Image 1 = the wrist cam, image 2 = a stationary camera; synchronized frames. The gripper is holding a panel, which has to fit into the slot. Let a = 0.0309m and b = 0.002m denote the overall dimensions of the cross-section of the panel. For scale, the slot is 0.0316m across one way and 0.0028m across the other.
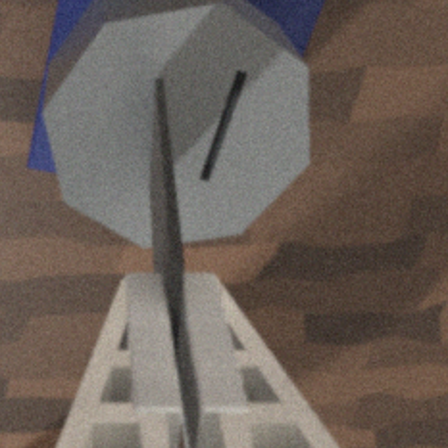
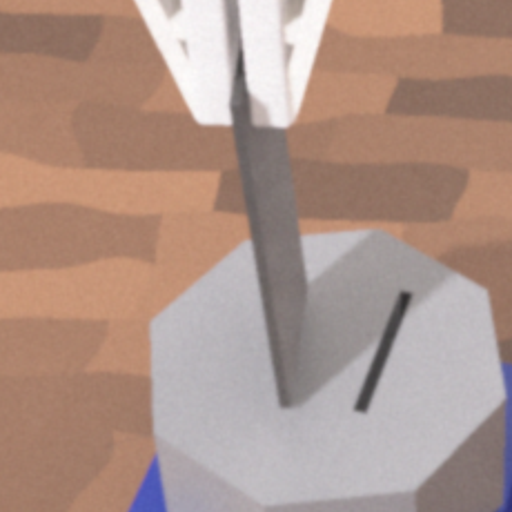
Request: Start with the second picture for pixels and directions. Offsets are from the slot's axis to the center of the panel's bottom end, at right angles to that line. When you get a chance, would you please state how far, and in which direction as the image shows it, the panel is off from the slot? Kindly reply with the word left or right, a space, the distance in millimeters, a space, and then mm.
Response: left 17 mm
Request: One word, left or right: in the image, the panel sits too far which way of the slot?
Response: left
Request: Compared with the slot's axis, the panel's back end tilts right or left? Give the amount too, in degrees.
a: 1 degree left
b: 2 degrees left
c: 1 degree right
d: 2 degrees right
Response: b
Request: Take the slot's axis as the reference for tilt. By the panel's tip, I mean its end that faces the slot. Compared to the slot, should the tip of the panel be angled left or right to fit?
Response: Left.
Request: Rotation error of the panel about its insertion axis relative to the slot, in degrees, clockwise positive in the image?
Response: -12
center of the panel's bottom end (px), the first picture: [155, 135]
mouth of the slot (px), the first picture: [222, 128]
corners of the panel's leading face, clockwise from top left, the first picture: [155, 78], [163, 78], [156, 187], [149, 187]
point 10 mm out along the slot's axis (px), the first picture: [228, 146]
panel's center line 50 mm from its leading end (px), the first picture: [164, 245]
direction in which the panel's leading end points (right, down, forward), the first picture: [0.04, -0.54, 0.84]
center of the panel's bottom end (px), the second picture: [294, 346]
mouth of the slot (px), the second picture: [383, 350]
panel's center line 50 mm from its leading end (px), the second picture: [265, 160]
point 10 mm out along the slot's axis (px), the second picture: [382, 316]
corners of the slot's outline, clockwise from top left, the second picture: [400, 290], [413, 292], [366, 413], [352, 410]
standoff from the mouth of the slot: 1 mm
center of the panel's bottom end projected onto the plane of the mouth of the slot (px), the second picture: [294, 351]
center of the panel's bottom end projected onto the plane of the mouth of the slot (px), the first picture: [155, 132]
